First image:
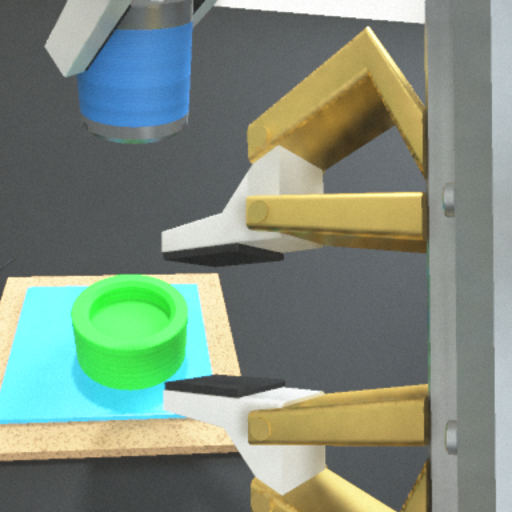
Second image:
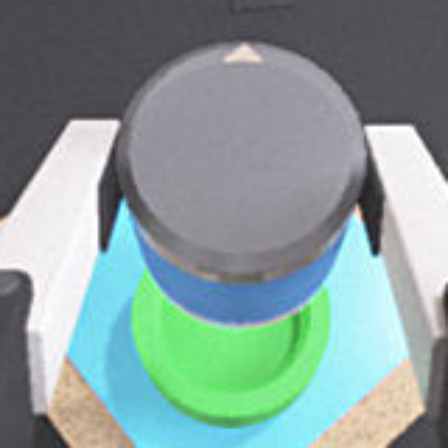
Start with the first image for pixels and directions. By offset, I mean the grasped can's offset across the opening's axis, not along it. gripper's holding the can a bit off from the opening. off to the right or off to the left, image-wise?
to the right
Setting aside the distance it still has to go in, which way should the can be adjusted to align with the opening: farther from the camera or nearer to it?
Farther
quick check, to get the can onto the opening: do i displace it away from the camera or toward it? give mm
away from the camera, 1.6 mm
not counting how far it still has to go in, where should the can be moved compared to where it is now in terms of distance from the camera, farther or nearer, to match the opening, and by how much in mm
farther, 1.6 mm
